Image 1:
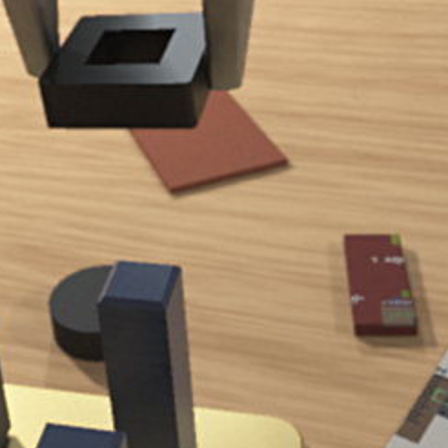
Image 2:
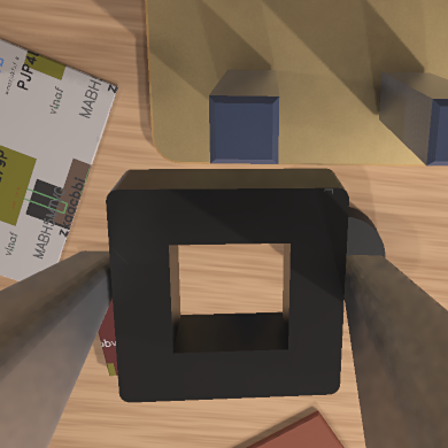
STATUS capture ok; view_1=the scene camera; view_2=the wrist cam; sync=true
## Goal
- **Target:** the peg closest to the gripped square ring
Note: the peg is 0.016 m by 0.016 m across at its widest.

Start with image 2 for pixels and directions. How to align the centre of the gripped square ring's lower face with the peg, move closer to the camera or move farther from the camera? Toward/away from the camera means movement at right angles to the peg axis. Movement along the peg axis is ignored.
Closer
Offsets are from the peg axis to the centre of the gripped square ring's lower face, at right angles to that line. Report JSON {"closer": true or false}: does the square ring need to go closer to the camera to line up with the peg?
{"closer": true}
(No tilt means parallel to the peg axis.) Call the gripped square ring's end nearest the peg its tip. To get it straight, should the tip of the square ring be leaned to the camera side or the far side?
Lean it 2° to the camera side.
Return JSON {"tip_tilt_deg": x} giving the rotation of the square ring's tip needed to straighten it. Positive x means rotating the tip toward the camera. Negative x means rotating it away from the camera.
{"tip_tilt_deg": 2}
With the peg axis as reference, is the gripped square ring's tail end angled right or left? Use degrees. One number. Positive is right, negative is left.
+3
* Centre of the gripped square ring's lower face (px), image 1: (138, 90)
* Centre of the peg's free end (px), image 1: (139, 280)
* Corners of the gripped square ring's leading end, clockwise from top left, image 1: (88, 57), (224, 54), (196, 130), (45, 129)
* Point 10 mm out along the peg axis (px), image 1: (135, 244)
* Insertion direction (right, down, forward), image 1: [0.09, 0.89, 0.44]
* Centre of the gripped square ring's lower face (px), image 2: (231, 266)
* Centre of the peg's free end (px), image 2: (244, 131)
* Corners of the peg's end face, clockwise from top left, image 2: (214, 102), (272, 103), (272, 159), (215, 159)
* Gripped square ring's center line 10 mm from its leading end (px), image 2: (230, 295)
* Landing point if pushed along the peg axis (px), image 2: (243, 188)
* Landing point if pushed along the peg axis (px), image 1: (154, 244)
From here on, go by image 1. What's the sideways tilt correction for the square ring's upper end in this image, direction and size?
Right, 3°
